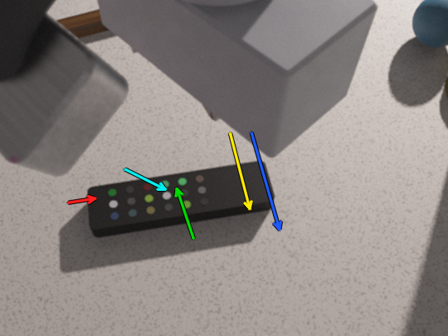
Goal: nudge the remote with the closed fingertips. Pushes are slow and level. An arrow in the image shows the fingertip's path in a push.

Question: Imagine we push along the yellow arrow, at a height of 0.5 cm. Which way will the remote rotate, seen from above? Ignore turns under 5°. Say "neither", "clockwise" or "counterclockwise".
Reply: clockwise
